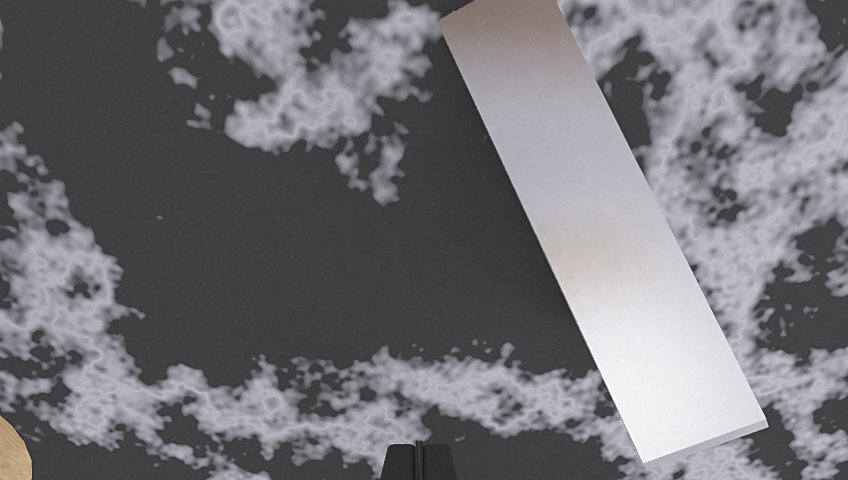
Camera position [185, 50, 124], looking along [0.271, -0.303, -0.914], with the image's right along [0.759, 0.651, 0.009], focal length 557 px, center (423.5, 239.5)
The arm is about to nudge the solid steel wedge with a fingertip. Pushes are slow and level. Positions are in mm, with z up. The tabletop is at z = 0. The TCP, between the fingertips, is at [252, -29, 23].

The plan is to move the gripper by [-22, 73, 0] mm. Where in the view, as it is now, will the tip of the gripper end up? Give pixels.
[579, 185]

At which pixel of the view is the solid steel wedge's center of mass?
[597, 241]

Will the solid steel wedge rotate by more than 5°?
Yes

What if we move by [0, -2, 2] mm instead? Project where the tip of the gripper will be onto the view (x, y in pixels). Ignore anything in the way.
[414, 470]

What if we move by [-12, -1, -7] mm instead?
[382, 416]

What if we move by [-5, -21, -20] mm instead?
[356, 440]
